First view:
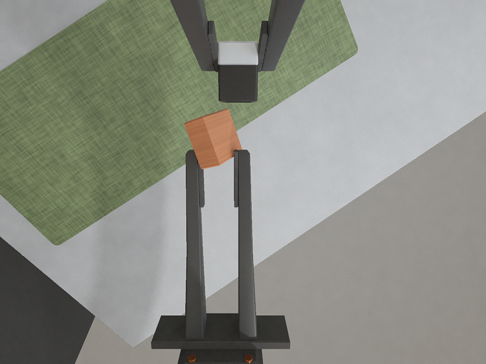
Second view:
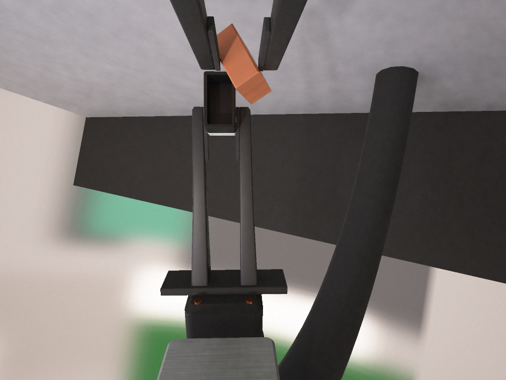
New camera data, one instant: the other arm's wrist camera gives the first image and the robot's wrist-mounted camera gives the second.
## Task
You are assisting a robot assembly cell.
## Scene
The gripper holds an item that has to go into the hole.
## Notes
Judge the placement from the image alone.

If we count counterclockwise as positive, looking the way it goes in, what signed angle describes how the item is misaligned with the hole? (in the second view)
29°

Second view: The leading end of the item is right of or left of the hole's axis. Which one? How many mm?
17 mm right

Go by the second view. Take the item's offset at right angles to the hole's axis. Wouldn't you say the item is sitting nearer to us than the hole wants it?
No

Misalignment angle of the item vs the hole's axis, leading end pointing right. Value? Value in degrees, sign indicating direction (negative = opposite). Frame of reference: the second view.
+18

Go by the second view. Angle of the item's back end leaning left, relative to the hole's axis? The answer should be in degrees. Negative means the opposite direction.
+18

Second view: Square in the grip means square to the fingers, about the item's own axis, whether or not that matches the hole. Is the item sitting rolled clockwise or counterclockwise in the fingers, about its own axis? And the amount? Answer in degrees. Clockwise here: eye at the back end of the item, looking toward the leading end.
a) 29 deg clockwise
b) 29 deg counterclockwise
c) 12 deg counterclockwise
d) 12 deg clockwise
b

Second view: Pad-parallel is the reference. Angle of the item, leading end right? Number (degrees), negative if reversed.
+18
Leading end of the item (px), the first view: x=207, y=115
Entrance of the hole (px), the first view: x=238, y=101
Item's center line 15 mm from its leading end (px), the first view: x=216, y=141
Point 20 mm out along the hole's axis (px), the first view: x=238, y=142
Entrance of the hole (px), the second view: x=219, y=99
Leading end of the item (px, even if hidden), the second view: x=250, y=77
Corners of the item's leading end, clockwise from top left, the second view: x=230, y=64, x=248, y=51, x=270, y=91, x=252, y=103
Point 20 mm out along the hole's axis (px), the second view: x=216, y=86
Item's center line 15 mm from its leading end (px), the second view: x=241, y=65
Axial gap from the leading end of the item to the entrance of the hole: 6 mm
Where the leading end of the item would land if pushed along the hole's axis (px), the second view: x=249, y=82
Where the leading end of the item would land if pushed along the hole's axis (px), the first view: x=206, y=102
